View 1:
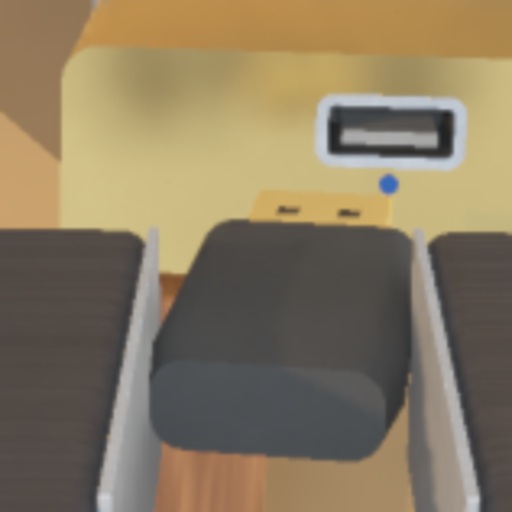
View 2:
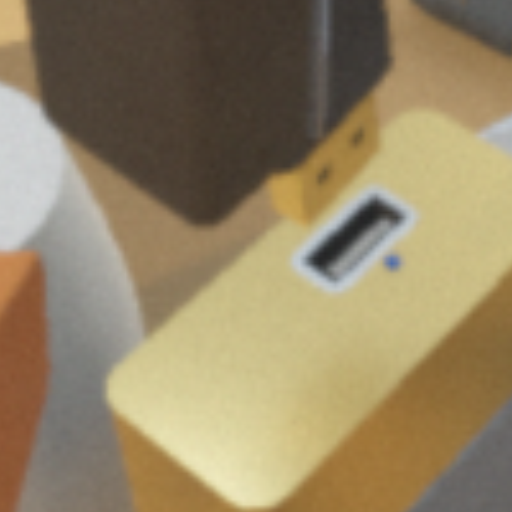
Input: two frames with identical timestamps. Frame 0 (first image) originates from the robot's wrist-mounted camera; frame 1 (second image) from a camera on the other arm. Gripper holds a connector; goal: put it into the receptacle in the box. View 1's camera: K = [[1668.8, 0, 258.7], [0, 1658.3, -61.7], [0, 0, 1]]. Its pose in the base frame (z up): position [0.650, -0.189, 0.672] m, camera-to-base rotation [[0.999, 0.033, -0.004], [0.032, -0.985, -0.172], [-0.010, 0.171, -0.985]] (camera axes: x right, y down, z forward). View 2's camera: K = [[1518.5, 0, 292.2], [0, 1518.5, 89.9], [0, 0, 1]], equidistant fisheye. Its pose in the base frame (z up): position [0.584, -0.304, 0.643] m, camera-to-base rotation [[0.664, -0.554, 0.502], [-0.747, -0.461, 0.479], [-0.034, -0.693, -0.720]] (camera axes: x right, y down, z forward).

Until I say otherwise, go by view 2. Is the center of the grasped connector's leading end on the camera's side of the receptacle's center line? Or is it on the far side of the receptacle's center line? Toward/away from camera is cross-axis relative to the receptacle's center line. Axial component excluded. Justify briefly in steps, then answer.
View 2: tip at (328, 179), receptacle at (355, 238)
View 1: tip at (325, 215), receptacle at (391, 132)
Let g be the gap along the axis, d the offset away from view 2's camera, and s the offset to the right in view 2
s ≈ -2.7 mm
In view 2 it looks 5.9 mm out along the axis: 0.62 g + 0.78 d + 0.01 s = 5.9
In view 1 it looks -7.5 mm across the axis (right is positive): 0.9 d + 0.43 s = -7.5
Solving: g = 18.4 mm, d = -7.0 mm
Final answer: camera's side
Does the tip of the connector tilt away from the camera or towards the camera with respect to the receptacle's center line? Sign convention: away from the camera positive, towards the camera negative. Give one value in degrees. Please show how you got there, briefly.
Tip at (328, 179)
10 mm back along its center line: (317, 118)
If it were straight, that would be at (326, 110)
The difference has a component of 7.4 px towards the camera
At about 7.78 px/mm, that's 7.4 / 7.78 = 1.0 mm
Its rear end leans asin(1.0 / 10) = 6° that way, so its tip points away from the camera
Final answer: 6
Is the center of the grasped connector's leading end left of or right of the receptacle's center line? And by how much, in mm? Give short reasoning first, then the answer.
Tip at (328, 179), receptacle at (355, 238)
Gap along the axis ≈ 18.5 mm
Pushed straight in, it lands at (331, 289)
Its miss has a component of 24.6 px left
Scale that way ≈ 9.11 px/mm
Offset = 24.6 / 9.11 = 2.7 mm
Final answer: 2.7 mm left
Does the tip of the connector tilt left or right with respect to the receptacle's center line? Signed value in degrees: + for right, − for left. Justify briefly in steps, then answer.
Tip at (328, 179)
10 mm back along its center line: (317, 118)
If it were straight, that would be at (326, 110)
The difference has a component of 8.9 px left
At about 10.63 px/mm, that's 8.9 / 10.63 = 0.8 mm
Its rear end leans asin(0.8 / 10) = 5° that way, so its tip points right
Final answer: 5
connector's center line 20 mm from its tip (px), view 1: (300, 298)
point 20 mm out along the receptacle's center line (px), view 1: (406, 196)
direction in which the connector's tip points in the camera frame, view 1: [0.14, -0.17, 0.98]
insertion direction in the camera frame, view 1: [0.01, -0.17, 0.99]
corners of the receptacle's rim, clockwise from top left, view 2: (299, 261), (373, 193), (409, 216), (335, 285)
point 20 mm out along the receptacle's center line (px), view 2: (354, 116)
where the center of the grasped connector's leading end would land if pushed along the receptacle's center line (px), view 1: (319, 154)
